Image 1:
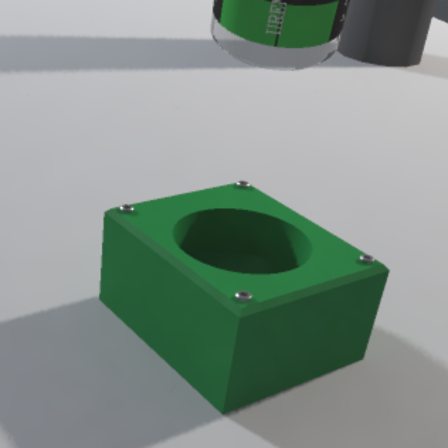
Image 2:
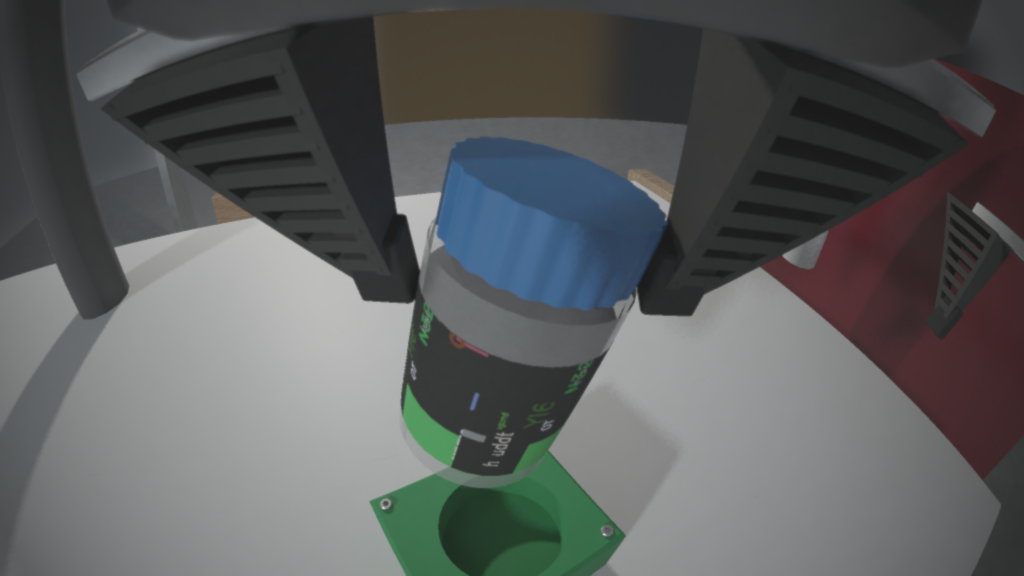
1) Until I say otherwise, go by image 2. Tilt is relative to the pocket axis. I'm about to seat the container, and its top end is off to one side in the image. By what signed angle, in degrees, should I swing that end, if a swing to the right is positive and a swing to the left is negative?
-13°

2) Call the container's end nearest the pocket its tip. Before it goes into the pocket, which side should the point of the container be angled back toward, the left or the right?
It should be angled back toward the right.

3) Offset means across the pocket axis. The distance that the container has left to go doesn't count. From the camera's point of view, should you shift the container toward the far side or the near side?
The near side

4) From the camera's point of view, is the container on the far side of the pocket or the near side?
The far side

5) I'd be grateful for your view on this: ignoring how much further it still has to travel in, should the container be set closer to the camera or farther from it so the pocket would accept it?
closer

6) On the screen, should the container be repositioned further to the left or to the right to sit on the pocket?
It should be repositioned further to the right.

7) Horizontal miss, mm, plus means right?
-8.0 mm

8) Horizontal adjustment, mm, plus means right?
8.0 mm
